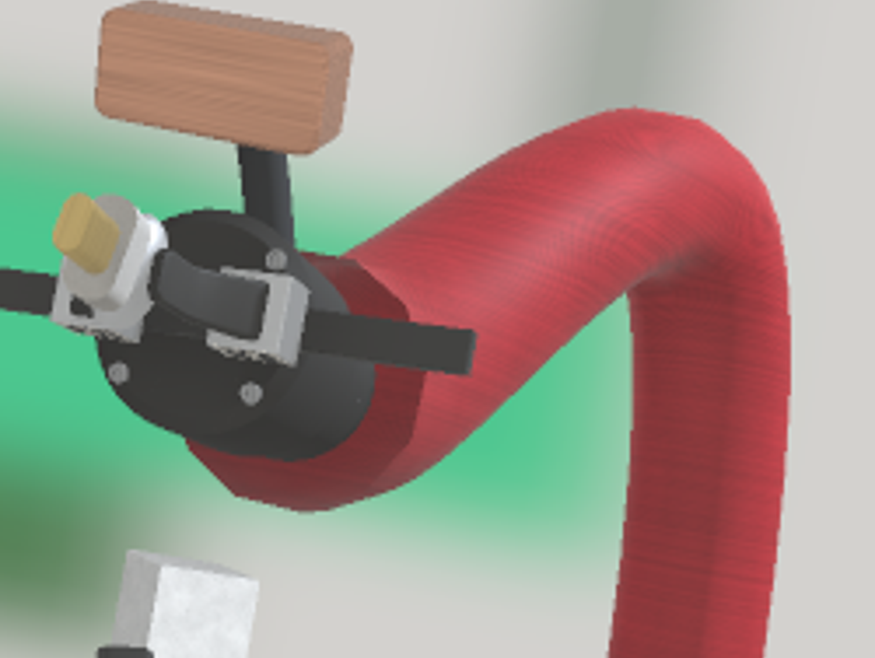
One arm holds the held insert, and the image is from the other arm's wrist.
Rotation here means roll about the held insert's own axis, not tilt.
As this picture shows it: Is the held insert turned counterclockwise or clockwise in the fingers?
clockwise
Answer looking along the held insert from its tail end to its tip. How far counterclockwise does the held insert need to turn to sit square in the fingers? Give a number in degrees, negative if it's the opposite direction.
-10.2
